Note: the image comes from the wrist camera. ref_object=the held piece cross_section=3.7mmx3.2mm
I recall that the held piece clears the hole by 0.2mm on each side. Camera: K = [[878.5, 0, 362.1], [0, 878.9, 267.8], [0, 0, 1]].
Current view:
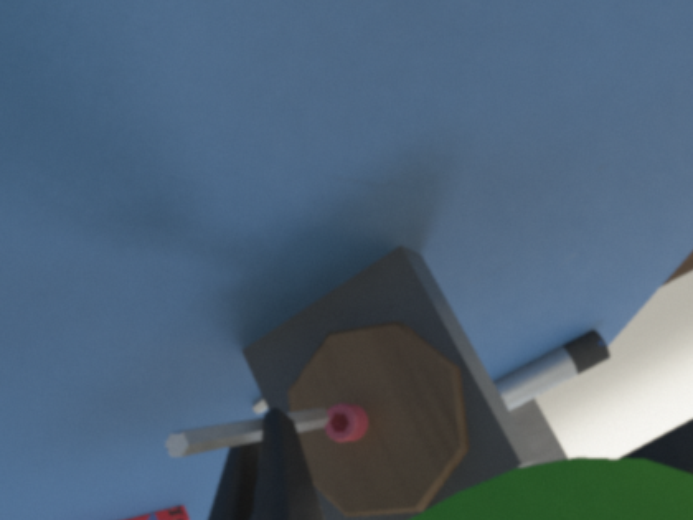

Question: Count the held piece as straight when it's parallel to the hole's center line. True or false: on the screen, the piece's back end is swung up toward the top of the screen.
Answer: False
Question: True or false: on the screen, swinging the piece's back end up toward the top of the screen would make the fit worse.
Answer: False
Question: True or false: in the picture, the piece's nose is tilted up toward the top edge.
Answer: True
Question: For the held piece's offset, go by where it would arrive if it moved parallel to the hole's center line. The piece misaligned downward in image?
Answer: No
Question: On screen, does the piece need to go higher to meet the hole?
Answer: No
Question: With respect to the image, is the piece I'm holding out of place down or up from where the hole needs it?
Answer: up
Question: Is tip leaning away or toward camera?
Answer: away
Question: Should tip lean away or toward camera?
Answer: toward
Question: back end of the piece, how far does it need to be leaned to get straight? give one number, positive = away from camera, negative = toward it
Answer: +2°
